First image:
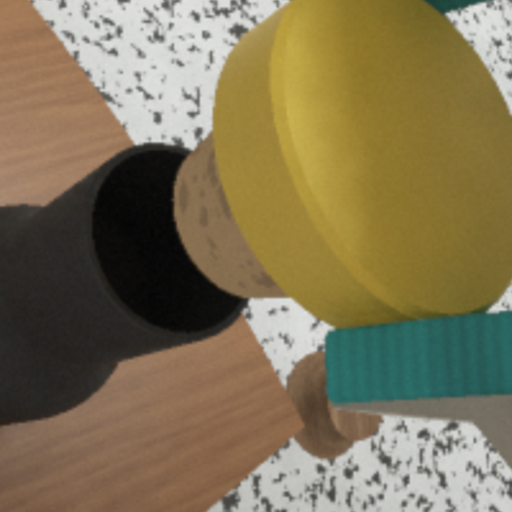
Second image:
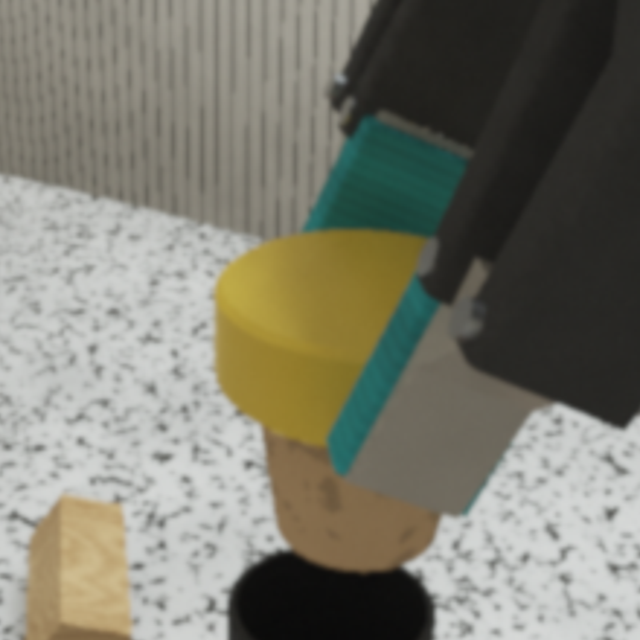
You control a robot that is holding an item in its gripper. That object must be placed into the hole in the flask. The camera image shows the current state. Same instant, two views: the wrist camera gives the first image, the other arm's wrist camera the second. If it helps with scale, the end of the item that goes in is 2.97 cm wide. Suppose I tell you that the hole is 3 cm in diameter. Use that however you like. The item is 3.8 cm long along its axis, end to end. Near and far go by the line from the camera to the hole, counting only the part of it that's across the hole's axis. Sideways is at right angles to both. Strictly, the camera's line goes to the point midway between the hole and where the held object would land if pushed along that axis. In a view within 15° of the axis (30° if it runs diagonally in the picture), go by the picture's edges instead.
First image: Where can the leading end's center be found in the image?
(244, 217)
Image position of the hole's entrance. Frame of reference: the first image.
(176, 239)
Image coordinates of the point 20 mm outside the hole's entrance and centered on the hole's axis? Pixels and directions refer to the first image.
(245, 207)
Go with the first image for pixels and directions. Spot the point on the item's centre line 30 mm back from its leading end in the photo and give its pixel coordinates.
(376, 158)
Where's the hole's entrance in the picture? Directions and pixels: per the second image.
(332, 604)
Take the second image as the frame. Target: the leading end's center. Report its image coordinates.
(356, 521)
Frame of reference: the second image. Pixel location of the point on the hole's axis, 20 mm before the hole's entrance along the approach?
(340, 497)
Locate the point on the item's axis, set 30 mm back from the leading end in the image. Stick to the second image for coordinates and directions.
(369, 339)
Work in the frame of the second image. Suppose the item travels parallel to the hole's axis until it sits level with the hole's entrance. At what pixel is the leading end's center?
(349, 603)
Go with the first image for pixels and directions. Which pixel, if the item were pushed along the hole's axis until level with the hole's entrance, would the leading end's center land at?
(190, 241)
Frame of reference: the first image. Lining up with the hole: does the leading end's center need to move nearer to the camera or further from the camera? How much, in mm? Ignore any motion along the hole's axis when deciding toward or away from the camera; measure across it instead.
Nearer, 2.5 mm
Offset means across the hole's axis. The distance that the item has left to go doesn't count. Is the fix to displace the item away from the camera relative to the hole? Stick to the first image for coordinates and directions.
No
